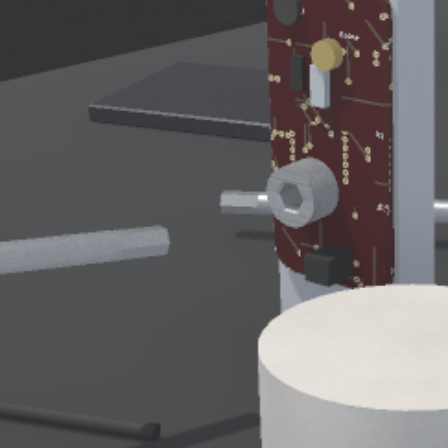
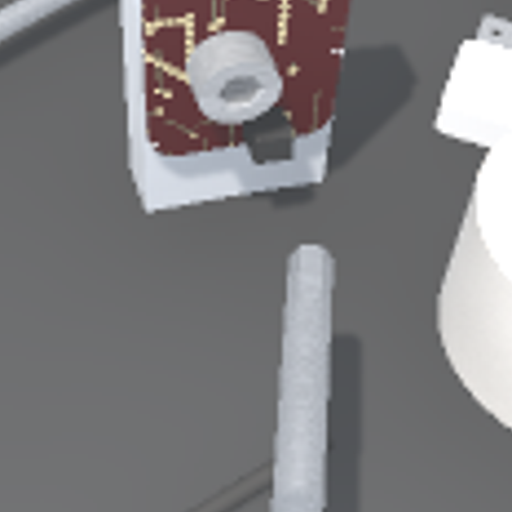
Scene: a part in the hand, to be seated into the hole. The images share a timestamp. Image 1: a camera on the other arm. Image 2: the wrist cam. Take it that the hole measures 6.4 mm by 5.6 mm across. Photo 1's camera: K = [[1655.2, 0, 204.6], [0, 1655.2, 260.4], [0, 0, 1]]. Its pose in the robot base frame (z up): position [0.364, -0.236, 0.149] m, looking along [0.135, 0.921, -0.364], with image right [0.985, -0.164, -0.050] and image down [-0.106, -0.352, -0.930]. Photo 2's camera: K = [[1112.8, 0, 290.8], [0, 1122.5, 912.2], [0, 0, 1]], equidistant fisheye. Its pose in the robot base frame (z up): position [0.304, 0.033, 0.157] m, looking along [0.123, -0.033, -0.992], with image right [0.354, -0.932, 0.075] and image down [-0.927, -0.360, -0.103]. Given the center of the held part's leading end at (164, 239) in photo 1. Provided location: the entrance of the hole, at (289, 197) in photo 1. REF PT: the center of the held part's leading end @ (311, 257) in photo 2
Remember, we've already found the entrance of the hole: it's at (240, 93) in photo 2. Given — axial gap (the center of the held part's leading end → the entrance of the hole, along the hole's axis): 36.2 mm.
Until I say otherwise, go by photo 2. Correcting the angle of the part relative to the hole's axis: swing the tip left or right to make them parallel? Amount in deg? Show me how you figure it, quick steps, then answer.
Tip at (311, 257)
30 mm back along its center line: (301, 431)
If it were straight, that would be at (382, 442)
The difference has a component of 70.6 px left
At about 8.35 px/mm, that's 70.6 / 8.35 = 8.5 mm
Its tail end leans asin(8.5 / 30) = 16° that way, so its tip points right
So: 16° left

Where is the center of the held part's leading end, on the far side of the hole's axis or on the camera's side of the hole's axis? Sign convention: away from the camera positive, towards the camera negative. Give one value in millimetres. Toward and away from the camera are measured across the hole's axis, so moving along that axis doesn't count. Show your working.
Photo 2: tip at (311, 257), hole at (240, 93)
Photo 1: tip at (164, 239), hole at (289, 197)
Let g be the gap along the axis, d the offset away from photo 2's camera, and s the offset to the right in photo 2
s ≈ 0.4 mm
In photo 2 it looks 24.3 mm out along the axis: 0.71 g + 0.71 d = 24.3
In photo 1 it looks -1.7 mm across the axis (down is positive): 0.98 d + 0.18 s = -1.7
Solving: g = 36.0 mm, d = -1.8 mm
So: -1.8

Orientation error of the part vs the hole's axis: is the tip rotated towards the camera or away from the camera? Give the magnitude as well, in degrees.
12° away

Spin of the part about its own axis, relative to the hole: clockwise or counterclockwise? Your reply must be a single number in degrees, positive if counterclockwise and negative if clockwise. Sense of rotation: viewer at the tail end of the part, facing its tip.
2
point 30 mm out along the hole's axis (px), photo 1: (188, 239)
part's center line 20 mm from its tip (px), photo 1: (67, 250)
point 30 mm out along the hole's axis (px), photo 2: (297, 232)
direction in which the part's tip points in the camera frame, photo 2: [0.05, -0.98, 0.21]
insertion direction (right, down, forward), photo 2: [-0.28, -0.96, 0.08]
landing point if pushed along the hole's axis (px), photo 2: (239, 84)
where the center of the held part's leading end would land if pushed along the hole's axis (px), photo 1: (289, 188)

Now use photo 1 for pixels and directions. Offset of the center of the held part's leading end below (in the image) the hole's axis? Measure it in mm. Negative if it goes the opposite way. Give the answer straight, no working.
-1.7

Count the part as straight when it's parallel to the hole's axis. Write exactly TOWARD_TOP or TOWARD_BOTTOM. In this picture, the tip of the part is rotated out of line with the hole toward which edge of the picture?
TOWARD_BOTTOM

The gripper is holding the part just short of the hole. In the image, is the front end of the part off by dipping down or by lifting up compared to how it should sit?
down
